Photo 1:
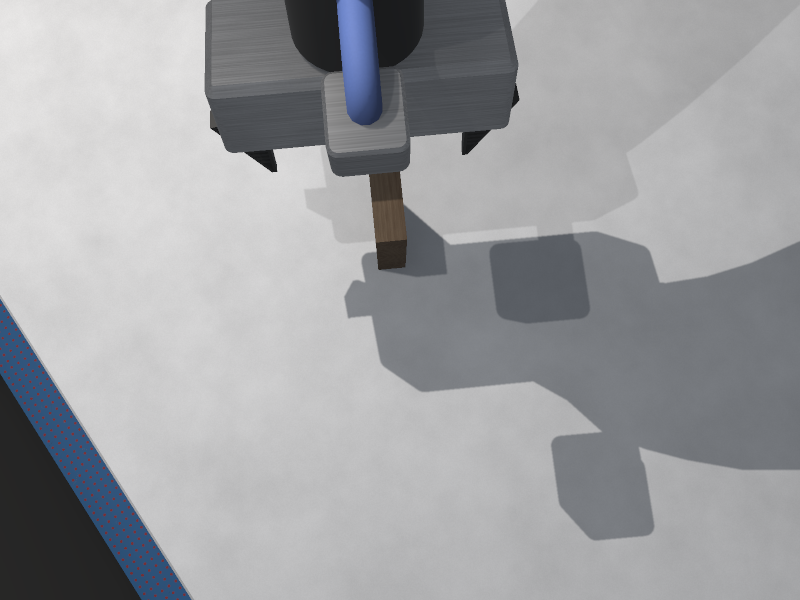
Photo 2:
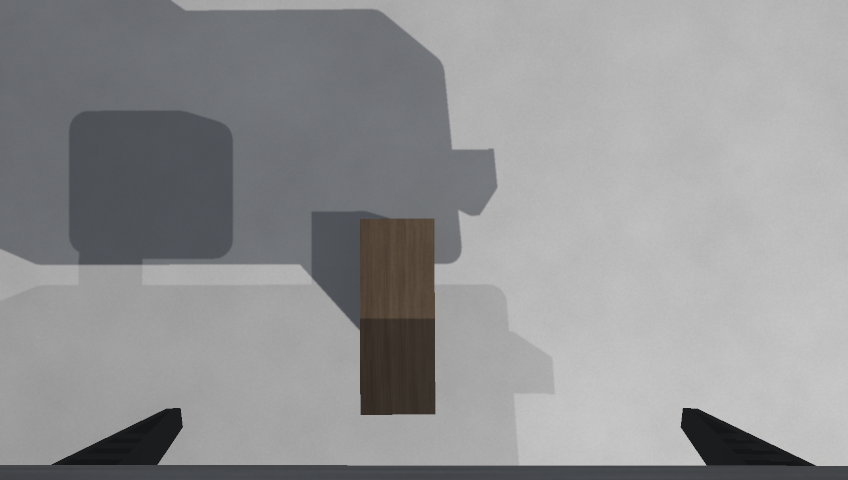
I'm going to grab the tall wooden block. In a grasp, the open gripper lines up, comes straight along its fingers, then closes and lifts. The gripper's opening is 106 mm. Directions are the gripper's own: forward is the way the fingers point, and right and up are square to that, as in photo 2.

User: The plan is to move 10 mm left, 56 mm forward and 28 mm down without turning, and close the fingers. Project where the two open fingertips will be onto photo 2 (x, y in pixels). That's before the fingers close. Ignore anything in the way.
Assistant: (232, 401) and (564, 401)

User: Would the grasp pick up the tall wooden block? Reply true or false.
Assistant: false
